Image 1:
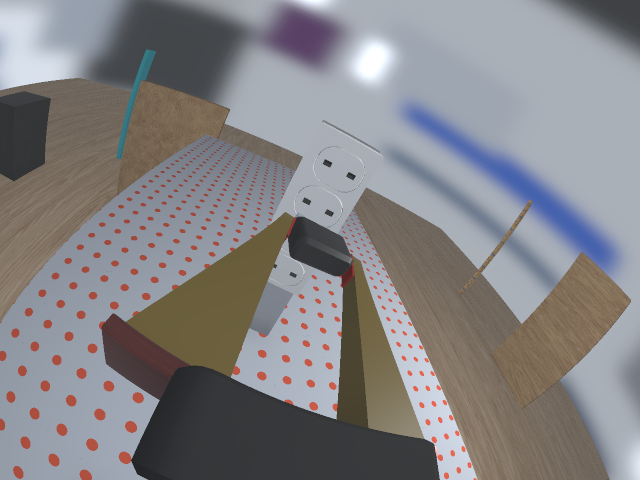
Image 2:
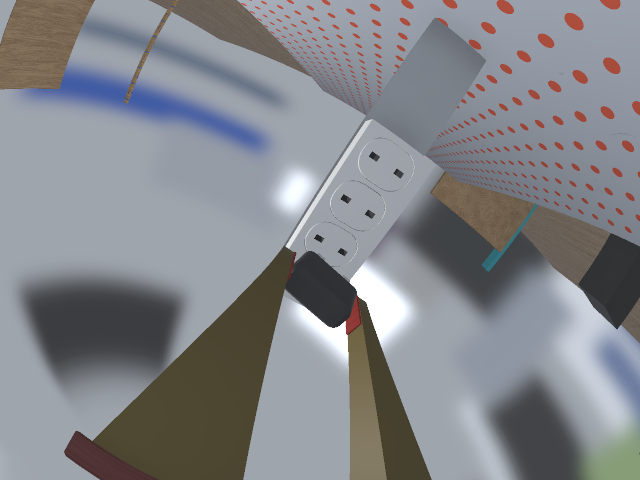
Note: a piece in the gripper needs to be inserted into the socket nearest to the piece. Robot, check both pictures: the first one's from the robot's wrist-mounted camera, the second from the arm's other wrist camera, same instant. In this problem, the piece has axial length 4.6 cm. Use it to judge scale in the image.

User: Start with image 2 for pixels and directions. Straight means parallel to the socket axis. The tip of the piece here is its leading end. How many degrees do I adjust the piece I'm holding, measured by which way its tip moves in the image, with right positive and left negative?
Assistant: -13°
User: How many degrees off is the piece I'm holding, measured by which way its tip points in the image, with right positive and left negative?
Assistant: 13°
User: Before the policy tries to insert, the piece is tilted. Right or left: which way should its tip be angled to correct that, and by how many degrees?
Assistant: Left, 13 degrees
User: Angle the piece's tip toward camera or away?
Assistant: toward
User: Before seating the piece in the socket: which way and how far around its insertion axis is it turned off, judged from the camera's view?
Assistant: clockwise 7°
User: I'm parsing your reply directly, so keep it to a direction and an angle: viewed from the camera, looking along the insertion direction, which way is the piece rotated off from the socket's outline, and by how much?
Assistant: clockwise 7°
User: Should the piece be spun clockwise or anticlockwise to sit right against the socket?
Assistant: anticlockwise
